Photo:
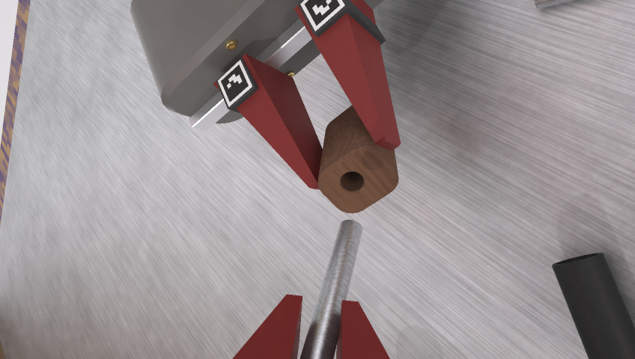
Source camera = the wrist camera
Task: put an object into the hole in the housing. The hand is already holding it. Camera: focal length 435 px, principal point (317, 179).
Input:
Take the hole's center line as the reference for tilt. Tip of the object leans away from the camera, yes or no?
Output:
No
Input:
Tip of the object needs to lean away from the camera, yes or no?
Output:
Yes
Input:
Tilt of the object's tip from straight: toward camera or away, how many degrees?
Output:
Toward, 5°
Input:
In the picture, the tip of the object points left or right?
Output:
right
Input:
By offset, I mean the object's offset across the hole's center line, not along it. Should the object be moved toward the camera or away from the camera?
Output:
toward the camera
